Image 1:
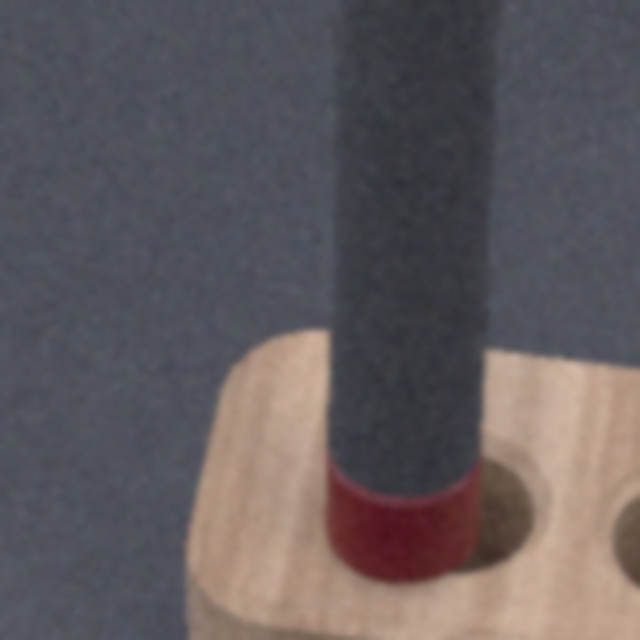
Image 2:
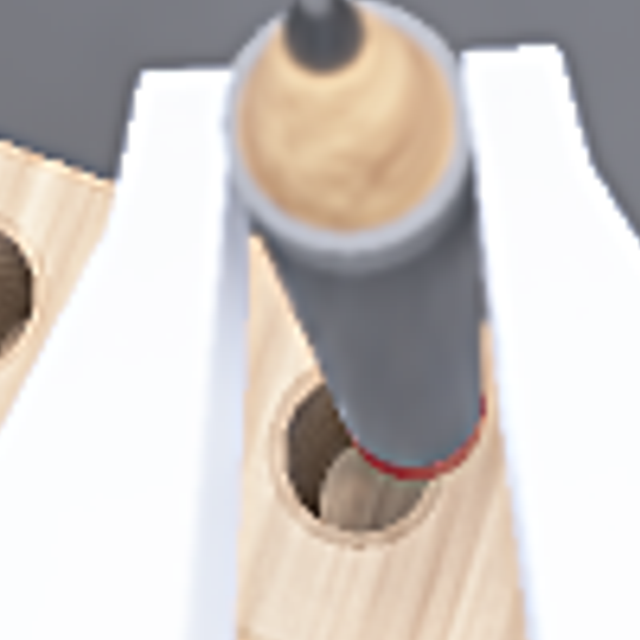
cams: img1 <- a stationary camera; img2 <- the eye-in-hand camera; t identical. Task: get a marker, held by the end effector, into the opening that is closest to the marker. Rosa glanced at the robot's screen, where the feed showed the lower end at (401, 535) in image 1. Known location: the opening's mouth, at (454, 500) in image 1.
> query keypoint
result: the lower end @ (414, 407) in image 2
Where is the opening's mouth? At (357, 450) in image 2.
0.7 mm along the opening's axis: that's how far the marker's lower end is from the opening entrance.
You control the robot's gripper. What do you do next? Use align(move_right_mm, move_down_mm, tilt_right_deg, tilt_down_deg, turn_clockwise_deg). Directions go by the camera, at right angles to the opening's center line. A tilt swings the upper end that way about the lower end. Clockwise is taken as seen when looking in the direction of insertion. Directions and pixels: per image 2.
align(-5.0, 3.3, 0, 0, 0)
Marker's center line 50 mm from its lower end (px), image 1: (416, 80)
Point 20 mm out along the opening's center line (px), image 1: (461, 327)
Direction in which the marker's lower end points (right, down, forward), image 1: [0.02, 0.72, 0.69]
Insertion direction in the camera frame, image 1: [0.02, 0.72, 0.69]
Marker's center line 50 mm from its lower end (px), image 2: (388, 297)
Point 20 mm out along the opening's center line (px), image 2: (342, 417)
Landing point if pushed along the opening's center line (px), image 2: (414, 408)
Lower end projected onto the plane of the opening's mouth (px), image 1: (400, 541)
